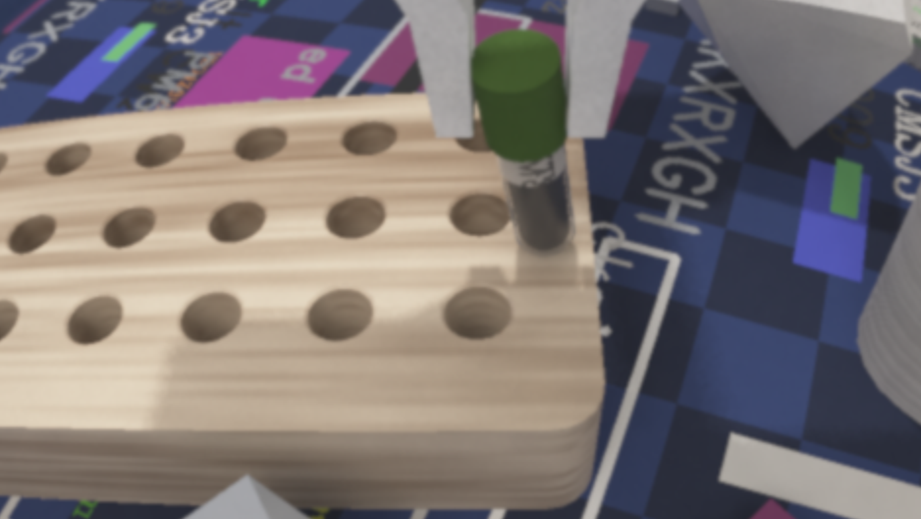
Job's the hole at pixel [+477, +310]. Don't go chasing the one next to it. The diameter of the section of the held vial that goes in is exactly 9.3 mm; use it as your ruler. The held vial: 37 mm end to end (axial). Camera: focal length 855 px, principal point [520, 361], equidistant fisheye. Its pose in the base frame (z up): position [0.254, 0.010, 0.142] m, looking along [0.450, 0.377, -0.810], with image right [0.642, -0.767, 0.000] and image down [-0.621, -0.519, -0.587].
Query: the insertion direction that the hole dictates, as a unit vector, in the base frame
[0.00, 0.00, -1.00]
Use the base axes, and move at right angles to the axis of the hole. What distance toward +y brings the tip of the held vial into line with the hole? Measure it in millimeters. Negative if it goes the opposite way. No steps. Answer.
-0.5
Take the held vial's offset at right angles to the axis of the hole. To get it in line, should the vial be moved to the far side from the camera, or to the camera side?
To the camera side, 12.7 mm.
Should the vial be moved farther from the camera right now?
No
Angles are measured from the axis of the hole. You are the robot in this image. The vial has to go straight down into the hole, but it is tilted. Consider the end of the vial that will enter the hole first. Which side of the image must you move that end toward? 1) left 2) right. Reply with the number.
1
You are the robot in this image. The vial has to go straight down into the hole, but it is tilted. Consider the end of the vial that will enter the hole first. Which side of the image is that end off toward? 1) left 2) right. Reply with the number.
2
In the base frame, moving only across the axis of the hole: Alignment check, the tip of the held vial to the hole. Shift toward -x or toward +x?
-x
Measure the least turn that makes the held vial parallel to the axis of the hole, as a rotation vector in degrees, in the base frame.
[-1, 12, 0]
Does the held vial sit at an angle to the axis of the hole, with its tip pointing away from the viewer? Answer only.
Yes
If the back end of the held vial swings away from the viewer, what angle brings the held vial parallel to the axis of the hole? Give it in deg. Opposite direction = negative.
+9
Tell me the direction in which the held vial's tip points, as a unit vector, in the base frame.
[0.21, 0.01, -0.98]
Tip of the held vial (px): [545, 234]
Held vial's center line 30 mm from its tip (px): [521, 99]
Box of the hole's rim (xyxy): [443, 284, 511, 337]
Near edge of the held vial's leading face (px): [547, 256]
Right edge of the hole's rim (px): [511, 309]
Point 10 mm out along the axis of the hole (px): [474, 264]
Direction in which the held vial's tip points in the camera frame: [0.13, 0.44, 0.89]
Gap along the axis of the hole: 2.8 mm
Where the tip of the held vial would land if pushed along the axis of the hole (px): [545, 246]
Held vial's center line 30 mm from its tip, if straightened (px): [550, 73]
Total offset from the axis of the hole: 16.4 mm
